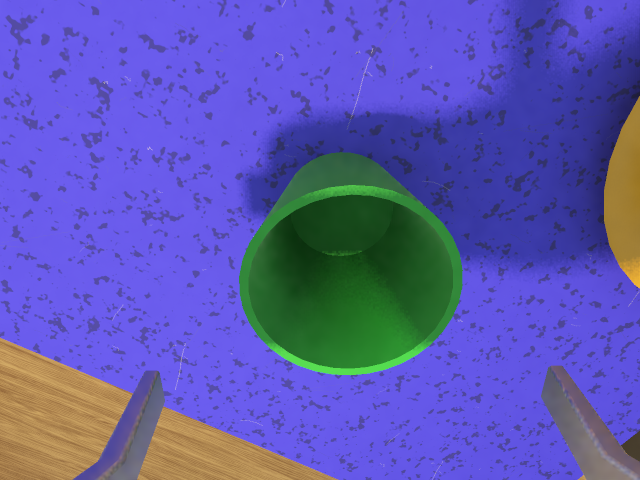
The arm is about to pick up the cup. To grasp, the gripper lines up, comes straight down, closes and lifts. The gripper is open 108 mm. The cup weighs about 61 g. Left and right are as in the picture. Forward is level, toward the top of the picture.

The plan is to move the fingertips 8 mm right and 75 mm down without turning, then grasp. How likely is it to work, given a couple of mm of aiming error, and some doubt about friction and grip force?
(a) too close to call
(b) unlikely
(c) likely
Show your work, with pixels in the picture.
Open fingertips: (229, 257) and (489, 255)
Their height above the table: 51 mm
Way in: clear.
The fingers overlap it by 25 mm from their tips.
Width at the pads: 82 mm
Once gripped, the pads press on it head-on.
Weight: about 61 g
Center of mass: (344, 239), 3 mm horizontally from the middle of where it's gripped
The pads can hold that.
Answer: c
